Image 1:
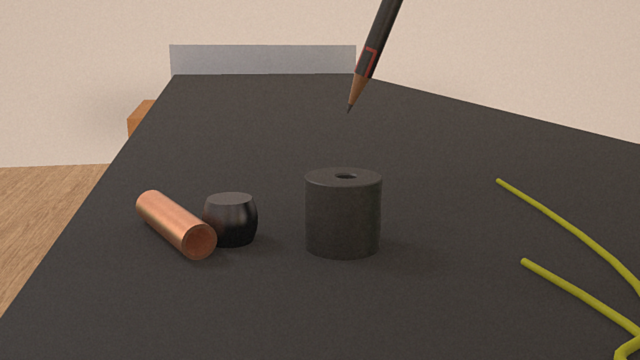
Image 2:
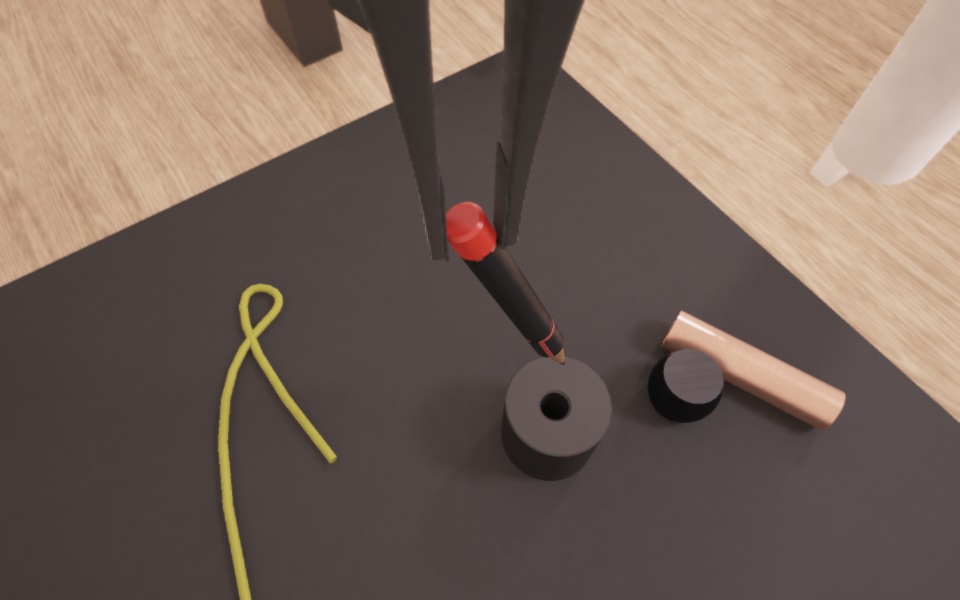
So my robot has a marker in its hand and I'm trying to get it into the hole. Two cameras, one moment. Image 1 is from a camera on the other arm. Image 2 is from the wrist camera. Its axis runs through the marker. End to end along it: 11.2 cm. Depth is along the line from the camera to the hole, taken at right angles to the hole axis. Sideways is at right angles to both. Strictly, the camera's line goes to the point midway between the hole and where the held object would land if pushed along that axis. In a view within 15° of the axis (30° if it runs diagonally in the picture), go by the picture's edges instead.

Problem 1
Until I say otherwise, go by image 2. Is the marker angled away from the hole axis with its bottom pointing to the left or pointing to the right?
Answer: right
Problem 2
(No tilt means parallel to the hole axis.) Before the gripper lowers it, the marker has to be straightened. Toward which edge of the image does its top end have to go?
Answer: Right
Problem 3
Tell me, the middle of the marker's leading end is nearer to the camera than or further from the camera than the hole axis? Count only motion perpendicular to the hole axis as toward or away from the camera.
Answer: further
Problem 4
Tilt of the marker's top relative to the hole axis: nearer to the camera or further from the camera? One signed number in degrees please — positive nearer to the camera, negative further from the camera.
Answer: 11
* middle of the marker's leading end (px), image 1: [347, 113]
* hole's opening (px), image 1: [346, 175]
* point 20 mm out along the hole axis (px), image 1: [347, 144]
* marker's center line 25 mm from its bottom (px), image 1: [362, 74]
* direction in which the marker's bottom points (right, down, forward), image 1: [-0.35, 0.88, 0.31]
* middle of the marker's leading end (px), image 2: [563, 364]
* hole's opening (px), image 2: [554, 405]
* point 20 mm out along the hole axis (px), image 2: [560, 389]
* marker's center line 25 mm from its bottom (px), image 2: [548, 342]
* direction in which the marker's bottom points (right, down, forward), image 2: [0.35, 0.40, 0.85]
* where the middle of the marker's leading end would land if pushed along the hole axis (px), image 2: [552, 398]
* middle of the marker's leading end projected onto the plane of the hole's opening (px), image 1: [345, 177]
